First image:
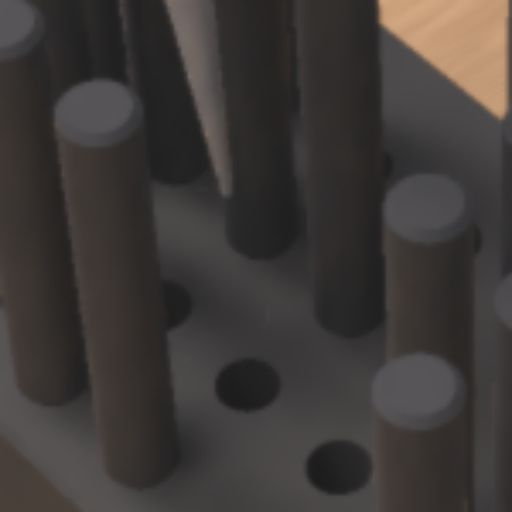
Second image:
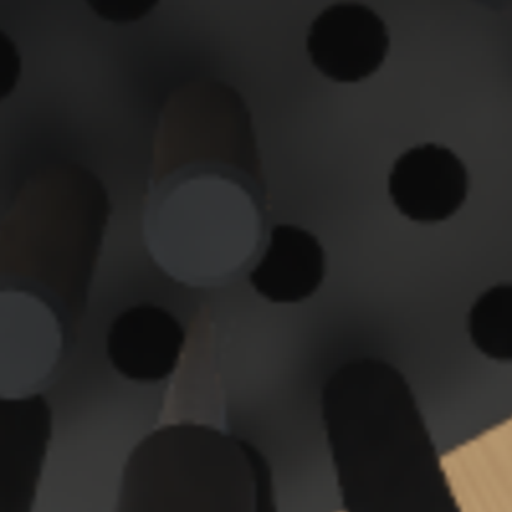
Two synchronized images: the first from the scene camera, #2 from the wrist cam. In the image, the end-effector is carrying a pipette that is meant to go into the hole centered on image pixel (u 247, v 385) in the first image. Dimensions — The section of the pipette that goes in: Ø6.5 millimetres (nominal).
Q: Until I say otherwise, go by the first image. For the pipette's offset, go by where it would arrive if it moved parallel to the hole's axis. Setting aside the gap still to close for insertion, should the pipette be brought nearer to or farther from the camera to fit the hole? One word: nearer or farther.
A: nearer

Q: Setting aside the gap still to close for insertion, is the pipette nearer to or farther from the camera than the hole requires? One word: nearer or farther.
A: farther

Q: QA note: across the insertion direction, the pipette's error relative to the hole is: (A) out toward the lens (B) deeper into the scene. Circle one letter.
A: B

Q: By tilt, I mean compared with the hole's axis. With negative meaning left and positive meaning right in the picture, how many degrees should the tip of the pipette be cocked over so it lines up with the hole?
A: -4.1°

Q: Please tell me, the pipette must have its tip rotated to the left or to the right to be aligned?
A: To the left.

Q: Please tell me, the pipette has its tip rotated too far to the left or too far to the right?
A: Too far to the right.
